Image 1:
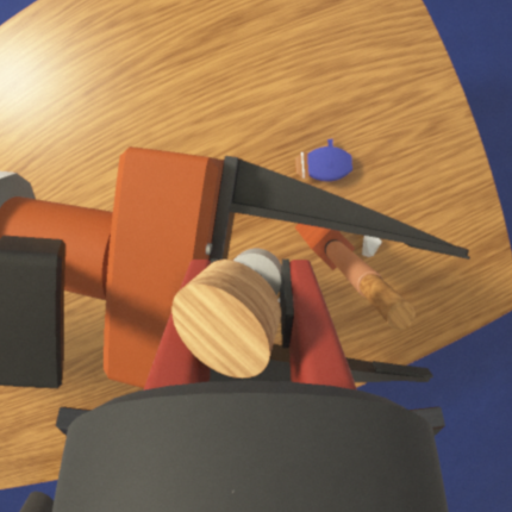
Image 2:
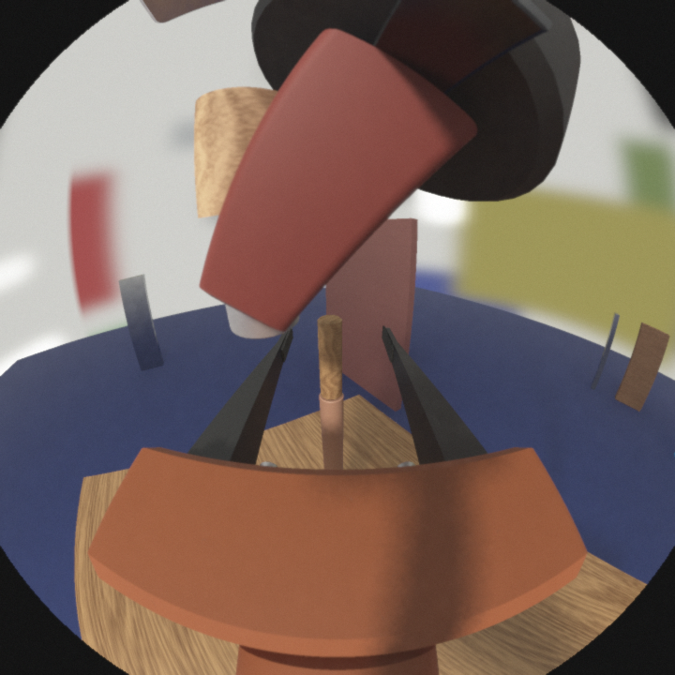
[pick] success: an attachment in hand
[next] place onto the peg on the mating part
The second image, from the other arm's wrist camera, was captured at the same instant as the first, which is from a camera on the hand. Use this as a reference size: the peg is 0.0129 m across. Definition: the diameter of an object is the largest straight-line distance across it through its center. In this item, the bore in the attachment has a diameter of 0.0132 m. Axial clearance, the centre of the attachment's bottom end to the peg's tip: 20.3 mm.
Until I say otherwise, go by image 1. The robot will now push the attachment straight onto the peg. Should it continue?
No. Swing the attachment's rear end 10° right, pivoting on its leading end. Move the attachment 61.9 mm right and 24.5 mm down in the image. Then slide it straight on.
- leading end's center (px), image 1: (257, 274)
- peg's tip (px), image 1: (402, 317)
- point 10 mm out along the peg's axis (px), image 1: (410, 325)
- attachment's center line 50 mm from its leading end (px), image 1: (221, 329)
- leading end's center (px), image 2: (264, 320)
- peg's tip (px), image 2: (329, 317)
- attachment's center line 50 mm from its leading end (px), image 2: (251, 111)
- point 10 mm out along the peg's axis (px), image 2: (329, 299)
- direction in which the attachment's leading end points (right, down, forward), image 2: [-0.01, 0.85, 0.53]
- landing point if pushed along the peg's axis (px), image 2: (273, 388)
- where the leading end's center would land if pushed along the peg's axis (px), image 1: (256, 260)

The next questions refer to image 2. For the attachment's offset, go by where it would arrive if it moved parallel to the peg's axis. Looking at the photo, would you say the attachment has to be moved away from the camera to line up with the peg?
Yes

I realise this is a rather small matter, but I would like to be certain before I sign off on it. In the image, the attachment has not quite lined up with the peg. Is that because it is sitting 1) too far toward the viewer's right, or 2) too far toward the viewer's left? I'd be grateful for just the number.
2
